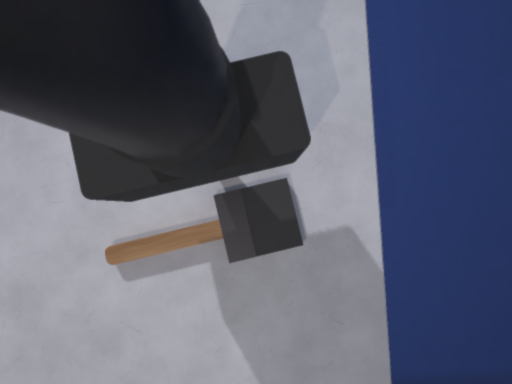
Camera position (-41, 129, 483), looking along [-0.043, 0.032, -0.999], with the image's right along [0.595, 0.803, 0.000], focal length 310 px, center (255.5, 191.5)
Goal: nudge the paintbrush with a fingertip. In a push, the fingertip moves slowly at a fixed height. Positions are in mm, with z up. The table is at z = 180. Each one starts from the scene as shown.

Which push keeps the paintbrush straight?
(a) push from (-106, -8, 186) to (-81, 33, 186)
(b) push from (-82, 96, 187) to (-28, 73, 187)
(a)

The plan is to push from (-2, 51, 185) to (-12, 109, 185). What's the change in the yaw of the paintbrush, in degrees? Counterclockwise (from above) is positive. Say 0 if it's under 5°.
8

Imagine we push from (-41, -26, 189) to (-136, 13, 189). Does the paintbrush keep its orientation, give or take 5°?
No.

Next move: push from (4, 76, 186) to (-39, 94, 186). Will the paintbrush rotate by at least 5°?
No.

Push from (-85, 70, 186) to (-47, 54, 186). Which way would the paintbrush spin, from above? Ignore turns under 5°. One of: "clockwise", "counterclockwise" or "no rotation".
counterclockwise

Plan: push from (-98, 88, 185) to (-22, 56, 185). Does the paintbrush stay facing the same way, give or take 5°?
No

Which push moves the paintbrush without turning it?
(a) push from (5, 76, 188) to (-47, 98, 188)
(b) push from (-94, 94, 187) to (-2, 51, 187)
(a)

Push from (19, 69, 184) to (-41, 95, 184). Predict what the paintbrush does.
It slides along with almost no turn.
